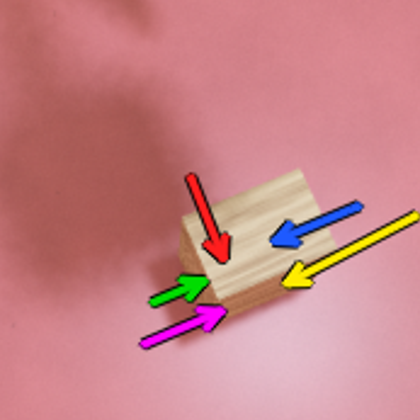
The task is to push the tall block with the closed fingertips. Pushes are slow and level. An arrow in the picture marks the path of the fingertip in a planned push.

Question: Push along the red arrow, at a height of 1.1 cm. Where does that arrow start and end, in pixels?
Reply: From (190, 177) to (223, 258)

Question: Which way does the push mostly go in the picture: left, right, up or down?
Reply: down

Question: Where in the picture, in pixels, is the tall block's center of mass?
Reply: (251, 252)

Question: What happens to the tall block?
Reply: It slides, and turns counterclockwise by about 20° (seen from above).
